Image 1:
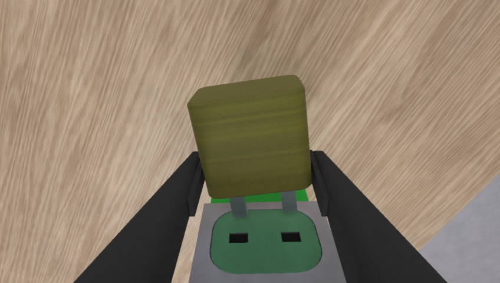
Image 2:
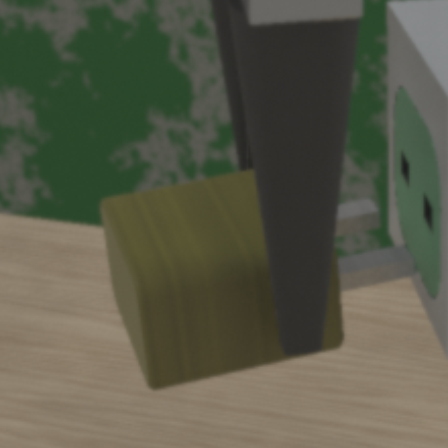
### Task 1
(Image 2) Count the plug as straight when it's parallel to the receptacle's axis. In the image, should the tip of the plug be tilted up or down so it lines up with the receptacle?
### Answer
down

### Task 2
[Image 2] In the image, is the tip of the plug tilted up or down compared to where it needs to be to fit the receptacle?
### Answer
up

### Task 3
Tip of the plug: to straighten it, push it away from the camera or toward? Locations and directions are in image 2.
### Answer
Toward

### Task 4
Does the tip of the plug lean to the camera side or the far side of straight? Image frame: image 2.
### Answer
It leans to the far side, by 5°.

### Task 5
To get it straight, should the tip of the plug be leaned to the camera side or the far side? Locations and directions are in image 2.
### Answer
Lean it 5° to the camera side.

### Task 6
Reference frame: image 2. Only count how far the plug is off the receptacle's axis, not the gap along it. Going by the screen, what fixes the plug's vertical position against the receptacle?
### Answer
Bring it higher

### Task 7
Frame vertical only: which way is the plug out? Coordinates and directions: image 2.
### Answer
Toward the bottom

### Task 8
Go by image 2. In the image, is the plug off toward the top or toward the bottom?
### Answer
Bottom

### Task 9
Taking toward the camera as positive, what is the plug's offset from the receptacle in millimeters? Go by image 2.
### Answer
-5.1 mm

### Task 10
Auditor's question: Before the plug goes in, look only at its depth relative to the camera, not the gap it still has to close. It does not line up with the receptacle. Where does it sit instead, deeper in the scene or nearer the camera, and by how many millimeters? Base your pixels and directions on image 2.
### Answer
Deeper in the scene, 5.1 mm

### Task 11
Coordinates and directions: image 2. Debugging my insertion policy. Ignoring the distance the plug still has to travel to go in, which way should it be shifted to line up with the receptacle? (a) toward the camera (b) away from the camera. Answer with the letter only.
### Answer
a
